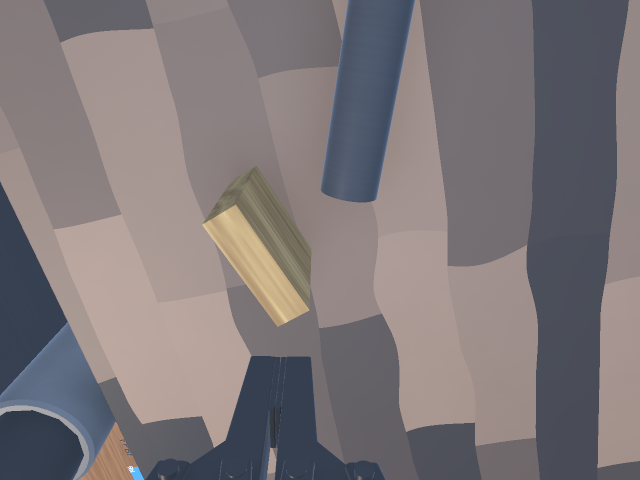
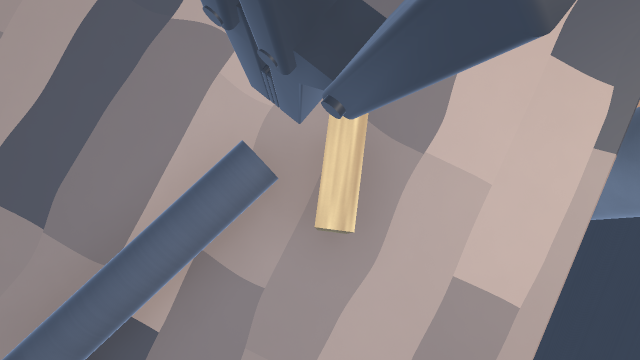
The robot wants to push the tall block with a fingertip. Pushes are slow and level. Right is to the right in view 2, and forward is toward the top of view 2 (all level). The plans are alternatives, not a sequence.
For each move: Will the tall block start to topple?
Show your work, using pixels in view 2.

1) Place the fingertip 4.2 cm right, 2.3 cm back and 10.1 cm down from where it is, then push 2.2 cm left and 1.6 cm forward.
Center of mass: (339, 175)
Path: (386, 198) to (344, 167)
The push is 7.1 cm up, and the edge of the base is 1.2 cm past the center of mass.
Tipping takes table friction over about 0.2, and most tables have more.
Answer: Yes.

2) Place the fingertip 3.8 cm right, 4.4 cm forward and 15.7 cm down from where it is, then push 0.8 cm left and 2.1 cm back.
Center of mass: (339, 175)
Path: (365, 108) to (354, 138)
The push is 1.5 cm up, and the edge of the base is 3.1 cm past the center of mass.
Tipping takes table friction over about 2.1, and most tables have less.
Answer: No.
